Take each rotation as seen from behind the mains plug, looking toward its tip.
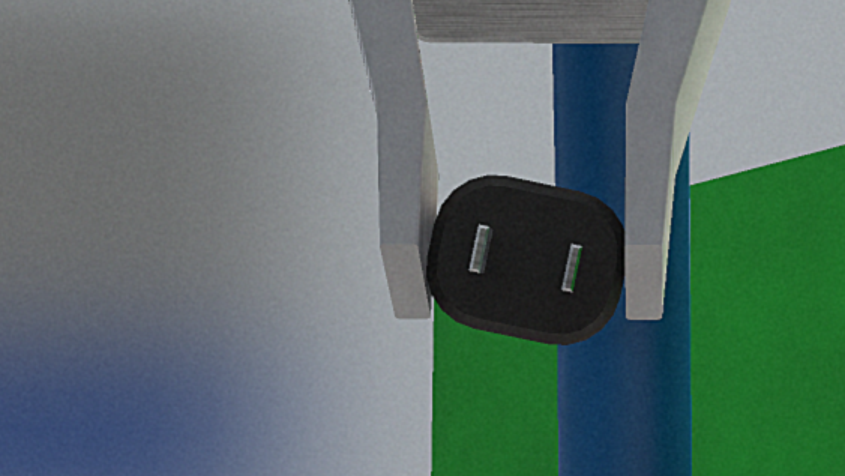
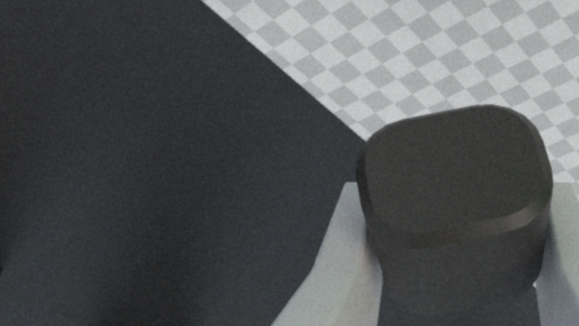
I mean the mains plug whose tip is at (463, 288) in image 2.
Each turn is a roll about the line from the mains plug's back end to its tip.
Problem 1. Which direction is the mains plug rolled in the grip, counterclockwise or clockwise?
Counterclockwise
